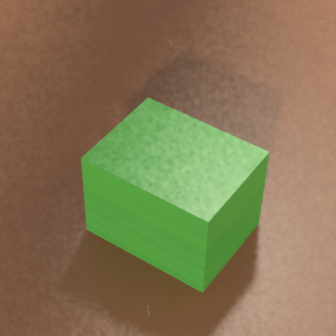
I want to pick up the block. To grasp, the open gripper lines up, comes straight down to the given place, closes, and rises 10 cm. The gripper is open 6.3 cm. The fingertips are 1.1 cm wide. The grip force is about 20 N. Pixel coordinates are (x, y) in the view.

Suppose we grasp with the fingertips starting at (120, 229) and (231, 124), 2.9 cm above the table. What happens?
It's held firmly, and lifts cleanly.
